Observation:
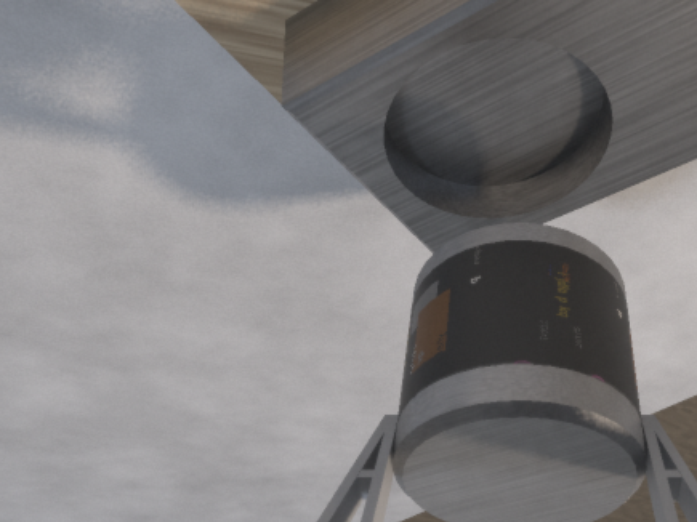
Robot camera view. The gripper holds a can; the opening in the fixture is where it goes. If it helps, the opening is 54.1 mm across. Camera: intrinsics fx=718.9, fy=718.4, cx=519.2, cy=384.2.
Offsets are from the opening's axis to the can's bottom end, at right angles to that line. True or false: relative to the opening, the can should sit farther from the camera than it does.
False
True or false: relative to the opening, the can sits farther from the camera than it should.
True
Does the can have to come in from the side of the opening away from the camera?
Yes
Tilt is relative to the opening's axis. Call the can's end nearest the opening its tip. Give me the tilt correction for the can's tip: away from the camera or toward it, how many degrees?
Toward the camera, 10°
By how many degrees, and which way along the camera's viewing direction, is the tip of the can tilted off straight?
10° away from the camera
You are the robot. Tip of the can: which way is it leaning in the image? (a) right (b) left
a
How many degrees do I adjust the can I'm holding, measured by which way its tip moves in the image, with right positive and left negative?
-6°
